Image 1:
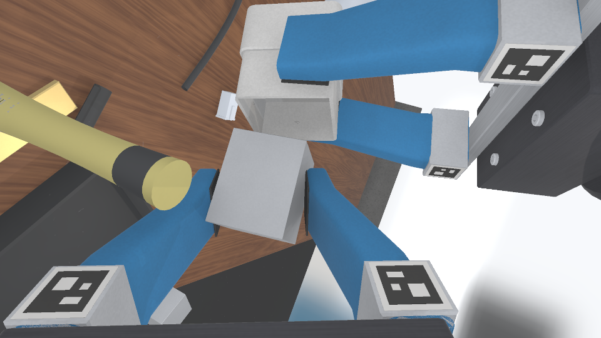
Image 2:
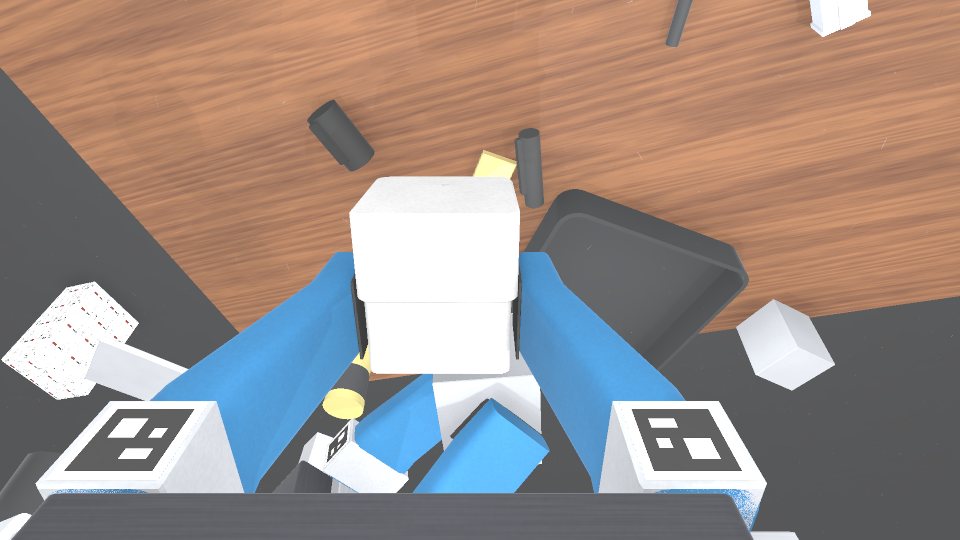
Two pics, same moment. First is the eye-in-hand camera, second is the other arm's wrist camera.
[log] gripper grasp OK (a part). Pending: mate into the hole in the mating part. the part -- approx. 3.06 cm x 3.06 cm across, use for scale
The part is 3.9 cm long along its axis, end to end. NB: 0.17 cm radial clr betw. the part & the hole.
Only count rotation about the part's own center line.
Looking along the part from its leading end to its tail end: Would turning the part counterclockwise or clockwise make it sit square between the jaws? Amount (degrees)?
Counterclockwise, 10°

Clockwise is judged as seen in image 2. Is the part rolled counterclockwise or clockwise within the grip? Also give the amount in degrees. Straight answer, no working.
Clockwise, 10°

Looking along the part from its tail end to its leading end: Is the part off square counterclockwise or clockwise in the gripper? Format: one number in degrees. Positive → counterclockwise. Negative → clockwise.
10
